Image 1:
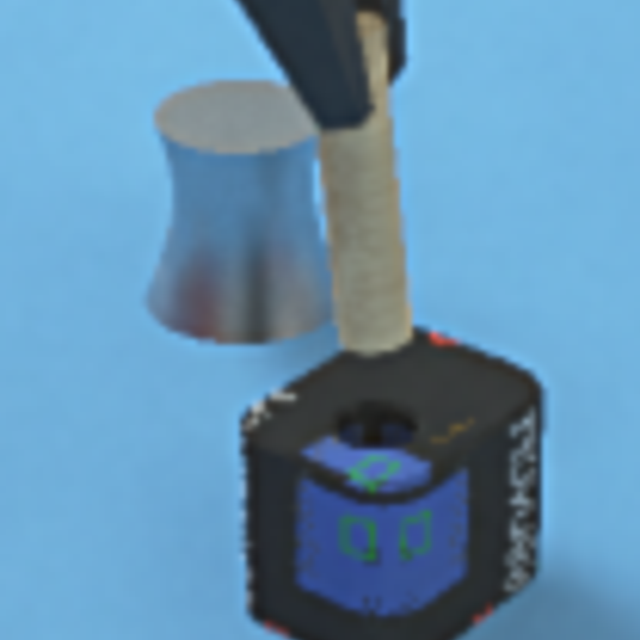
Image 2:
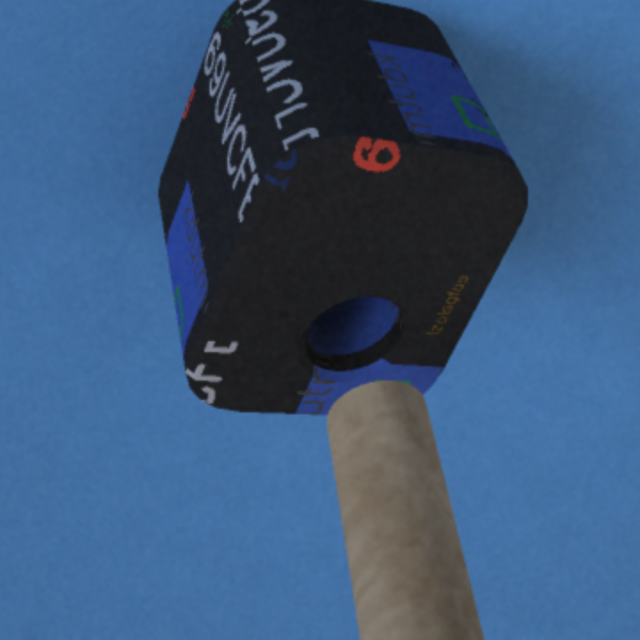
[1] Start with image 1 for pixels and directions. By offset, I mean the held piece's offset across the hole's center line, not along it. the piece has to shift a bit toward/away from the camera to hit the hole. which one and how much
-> toward, 2.6 mm
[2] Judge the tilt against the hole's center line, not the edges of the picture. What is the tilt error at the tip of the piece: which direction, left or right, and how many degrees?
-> Right, 5°
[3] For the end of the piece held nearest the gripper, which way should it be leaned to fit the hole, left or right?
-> right
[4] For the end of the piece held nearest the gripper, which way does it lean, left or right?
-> left
